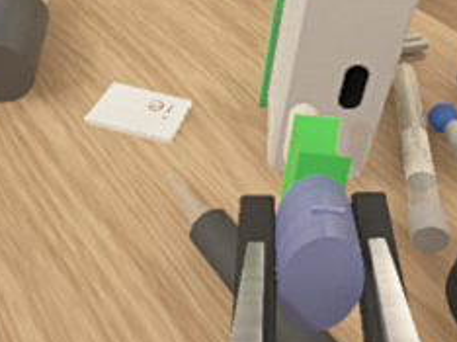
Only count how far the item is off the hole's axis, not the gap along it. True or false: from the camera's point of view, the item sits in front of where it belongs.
True

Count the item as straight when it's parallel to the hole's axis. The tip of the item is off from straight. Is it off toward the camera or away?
away

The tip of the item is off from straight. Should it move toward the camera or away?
toward

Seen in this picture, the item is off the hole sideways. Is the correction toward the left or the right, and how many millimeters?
Toward the right, 16.3 mm

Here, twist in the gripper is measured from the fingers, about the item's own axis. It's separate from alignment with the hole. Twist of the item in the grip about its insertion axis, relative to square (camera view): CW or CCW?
CW

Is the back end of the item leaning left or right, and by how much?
Right, 2.8°
